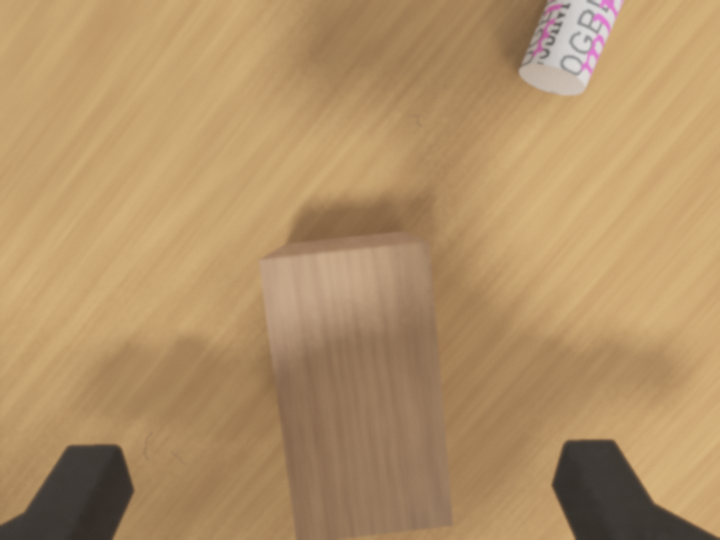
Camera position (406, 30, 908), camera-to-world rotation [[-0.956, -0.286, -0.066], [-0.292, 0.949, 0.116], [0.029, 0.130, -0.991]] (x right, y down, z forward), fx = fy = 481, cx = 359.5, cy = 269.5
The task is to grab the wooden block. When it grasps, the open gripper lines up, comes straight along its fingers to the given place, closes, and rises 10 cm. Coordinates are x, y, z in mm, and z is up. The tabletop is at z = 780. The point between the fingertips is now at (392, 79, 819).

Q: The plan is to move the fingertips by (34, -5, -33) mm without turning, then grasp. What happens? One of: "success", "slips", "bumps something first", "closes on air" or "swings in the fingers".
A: bumps something first

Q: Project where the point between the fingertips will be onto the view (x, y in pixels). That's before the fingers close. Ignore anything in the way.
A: (226, 346)

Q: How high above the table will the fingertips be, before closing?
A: 6 mm
